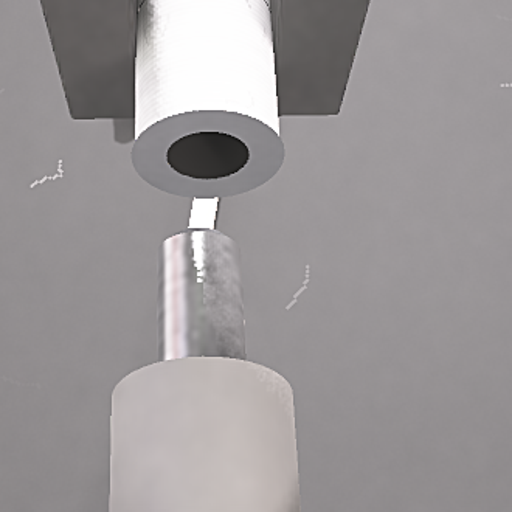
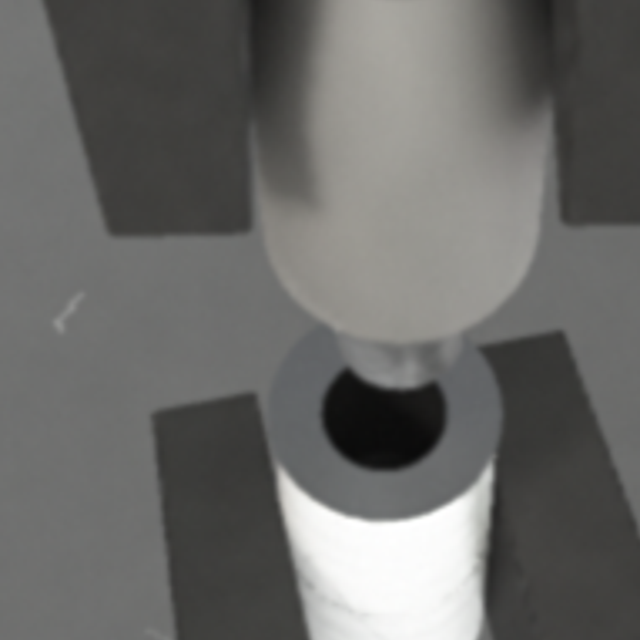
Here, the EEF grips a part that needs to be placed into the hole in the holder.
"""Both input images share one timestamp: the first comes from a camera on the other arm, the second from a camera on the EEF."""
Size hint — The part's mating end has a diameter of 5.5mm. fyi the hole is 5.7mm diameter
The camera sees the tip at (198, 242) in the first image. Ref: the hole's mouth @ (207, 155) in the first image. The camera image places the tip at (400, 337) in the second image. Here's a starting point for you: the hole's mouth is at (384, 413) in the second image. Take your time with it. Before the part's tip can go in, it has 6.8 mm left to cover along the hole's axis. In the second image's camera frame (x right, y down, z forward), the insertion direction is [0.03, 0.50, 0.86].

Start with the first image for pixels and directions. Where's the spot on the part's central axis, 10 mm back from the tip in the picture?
(201, 383)
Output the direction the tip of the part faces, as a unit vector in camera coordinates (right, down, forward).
[-0.01, -0.77, 0.64]
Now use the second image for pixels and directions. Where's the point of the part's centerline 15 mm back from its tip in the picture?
(400, 168)
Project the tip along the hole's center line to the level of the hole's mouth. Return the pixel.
(399, 403)
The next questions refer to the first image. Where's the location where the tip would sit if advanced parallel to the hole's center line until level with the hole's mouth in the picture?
(196, 158)
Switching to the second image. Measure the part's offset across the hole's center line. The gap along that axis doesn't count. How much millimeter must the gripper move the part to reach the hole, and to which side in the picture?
1 mm to the left
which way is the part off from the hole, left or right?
right
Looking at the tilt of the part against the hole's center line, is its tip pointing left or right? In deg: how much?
0°
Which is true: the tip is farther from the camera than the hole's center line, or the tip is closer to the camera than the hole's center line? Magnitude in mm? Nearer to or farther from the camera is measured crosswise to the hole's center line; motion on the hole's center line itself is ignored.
1 mm farther
